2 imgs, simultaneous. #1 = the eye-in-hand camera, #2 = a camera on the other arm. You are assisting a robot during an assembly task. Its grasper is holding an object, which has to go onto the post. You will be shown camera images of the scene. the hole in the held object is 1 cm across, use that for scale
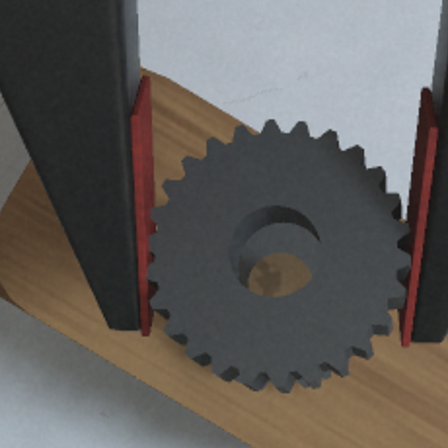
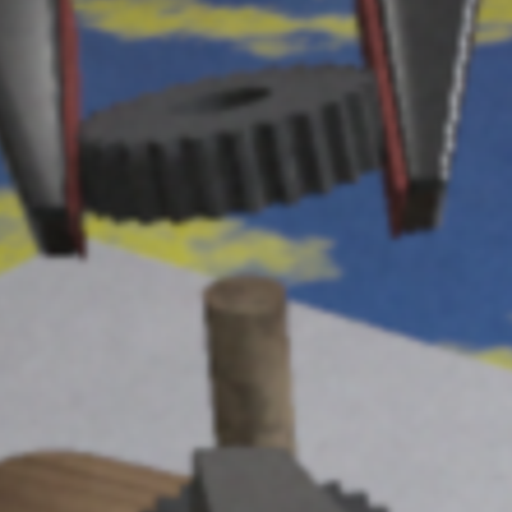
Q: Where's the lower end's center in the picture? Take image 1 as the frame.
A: (282, 265)
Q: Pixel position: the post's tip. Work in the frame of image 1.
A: (280, 285)
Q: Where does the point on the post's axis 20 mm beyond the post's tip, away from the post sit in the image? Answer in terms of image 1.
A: (281, 278)
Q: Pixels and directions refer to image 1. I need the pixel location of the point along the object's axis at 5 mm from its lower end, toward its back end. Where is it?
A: (277, 256)
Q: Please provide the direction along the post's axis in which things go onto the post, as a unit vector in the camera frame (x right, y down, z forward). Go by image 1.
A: [0.00, -0.01, 1.00]
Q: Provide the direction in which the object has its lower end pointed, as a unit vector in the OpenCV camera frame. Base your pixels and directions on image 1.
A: [0.11, 0.14, 0.98]
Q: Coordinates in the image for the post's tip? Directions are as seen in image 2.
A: (243, 292)
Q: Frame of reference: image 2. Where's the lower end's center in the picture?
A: (235, 178)
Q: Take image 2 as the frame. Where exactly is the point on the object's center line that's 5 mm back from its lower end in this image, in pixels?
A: (224, 127)
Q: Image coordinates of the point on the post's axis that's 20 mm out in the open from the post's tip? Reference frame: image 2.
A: (229, 97)
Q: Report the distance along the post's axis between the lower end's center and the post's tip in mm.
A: 11 mm
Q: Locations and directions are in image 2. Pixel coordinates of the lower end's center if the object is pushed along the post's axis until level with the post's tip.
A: (243, 284)
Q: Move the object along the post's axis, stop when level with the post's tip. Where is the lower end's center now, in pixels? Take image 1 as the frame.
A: (281, 270)
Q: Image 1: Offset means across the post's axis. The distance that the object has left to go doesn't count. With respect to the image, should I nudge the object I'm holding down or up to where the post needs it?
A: down
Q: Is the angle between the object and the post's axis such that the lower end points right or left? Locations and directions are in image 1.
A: Right
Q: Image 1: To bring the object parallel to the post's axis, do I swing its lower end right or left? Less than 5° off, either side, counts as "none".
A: Left
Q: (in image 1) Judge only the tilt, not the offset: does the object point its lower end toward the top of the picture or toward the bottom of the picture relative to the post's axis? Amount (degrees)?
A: Down, 9°
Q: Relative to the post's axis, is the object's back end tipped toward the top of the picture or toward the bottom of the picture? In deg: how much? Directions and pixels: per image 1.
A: Up, 9°
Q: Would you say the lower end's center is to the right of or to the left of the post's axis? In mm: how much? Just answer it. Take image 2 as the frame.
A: 0 mm
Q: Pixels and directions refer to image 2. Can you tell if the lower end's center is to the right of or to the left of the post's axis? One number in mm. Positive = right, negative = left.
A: 0
